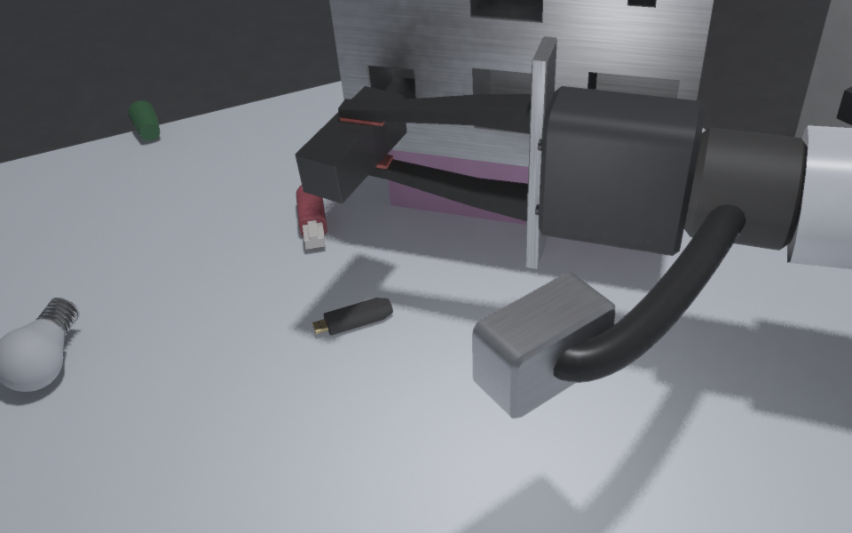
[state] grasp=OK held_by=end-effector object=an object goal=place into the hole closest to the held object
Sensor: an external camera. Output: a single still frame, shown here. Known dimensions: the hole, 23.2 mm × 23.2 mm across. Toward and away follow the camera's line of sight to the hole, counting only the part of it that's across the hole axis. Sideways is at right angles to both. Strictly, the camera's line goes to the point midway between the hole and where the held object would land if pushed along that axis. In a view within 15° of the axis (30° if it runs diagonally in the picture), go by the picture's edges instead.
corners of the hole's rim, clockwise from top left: (367, 66), (412, 71), (416, 113), (372, 108)
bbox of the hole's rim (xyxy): [367, 66, 416, 113]
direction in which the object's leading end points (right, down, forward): [0.47, -0.64, 0.61]
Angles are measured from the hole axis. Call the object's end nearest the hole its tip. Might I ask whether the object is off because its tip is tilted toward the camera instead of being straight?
Yes
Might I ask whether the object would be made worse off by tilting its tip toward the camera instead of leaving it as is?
Yes
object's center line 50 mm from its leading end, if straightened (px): (348, 166)
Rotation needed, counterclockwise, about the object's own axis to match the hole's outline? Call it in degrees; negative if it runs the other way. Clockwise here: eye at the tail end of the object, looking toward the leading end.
+1
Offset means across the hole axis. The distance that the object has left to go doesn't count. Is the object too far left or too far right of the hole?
right
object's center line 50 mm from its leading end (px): (330, 166)
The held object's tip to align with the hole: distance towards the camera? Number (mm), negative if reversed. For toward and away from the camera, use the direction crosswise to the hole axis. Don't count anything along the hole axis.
+4.4
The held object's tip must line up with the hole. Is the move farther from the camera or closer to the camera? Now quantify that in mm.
closer, 4.4 mm
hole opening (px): (392, 90)
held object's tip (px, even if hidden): (386, 108)
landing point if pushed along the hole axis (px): (392, 99)
